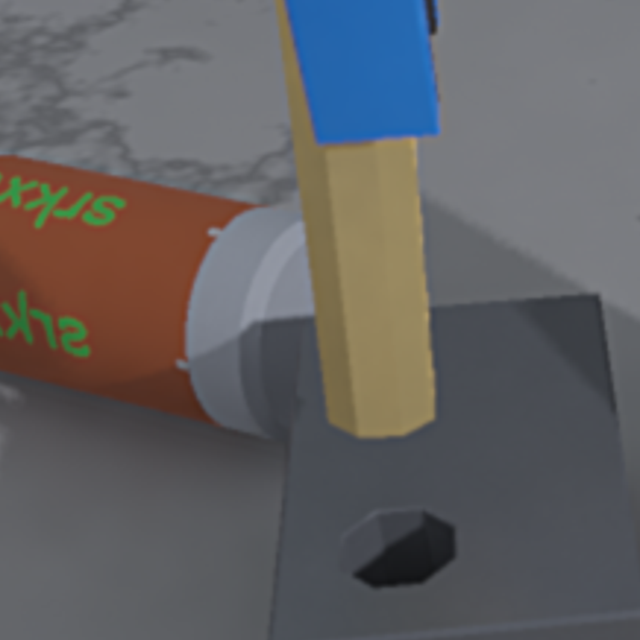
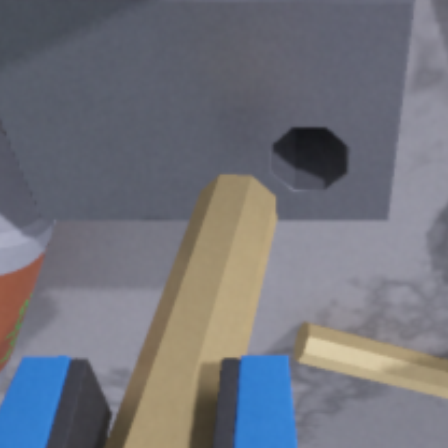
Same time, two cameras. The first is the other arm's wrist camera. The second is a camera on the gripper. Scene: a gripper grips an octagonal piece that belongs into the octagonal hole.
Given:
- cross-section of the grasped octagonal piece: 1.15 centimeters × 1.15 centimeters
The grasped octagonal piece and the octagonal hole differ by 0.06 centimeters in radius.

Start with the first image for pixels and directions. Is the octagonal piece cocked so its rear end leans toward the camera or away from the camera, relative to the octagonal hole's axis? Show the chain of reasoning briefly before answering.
If it were straight, the octagonal piece would be seen about 54° from end-on
It's seen about 59° from end-on
Its rear end leans 59 - 54 = 5° away from the camera, so its tip points toward the camera
Answer: away
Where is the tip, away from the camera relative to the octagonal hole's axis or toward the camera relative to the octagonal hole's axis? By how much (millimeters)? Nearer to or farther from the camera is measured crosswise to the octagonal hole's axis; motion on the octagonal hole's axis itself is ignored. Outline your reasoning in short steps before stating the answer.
The first image: tip at x=382, y=409, octagonal hole at x=398, y=546
The second image: tip at x=239, y=206, octagonal hole at x=309, y=160
Let g be the gap along the axis, d the offset away from the first image's camera, and s the offset to the right in the first image
s ≈ 1.3 mm
In the first image it looks 15.5 mm out along the axis: 0.75 g + 0.66 d = 15.5
In the second image it looks -11.0 mm across the axis (right is positive): -0.99 d - 0.14 s = -11.0
Solving: g = 11.1 mm, d = 10.9 mm
Answer: away, 10.9 mm
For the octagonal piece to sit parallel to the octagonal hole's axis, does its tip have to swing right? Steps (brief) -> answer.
Tip at x=382, y=409
20 mm back along its center line: x=365, y=243
If it were straight, that would be at x=351, y=254
The difference has a component of 16.5 px right
At about 9.78 px/mm, that's 16.5 / 9.78 = 1.7 mm
Its rear end leans asin(1.7 / 20) = 5° that way, so its tip points left
Answer: yes
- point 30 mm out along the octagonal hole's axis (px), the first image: x=352, y=323
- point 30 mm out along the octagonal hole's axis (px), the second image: x=310, y=296
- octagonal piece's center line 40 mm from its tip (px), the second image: x=175, y=420
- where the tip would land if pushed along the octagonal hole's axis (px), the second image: x=243, y=162
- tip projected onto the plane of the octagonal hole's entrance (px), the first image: x=397, y=484
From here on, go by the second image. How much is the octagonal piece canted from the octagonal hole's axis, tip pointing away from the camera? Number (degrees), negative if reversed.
4
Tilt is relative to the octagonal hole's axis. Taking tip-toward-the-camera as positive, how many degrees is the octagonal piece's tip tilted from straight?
-4 degrees
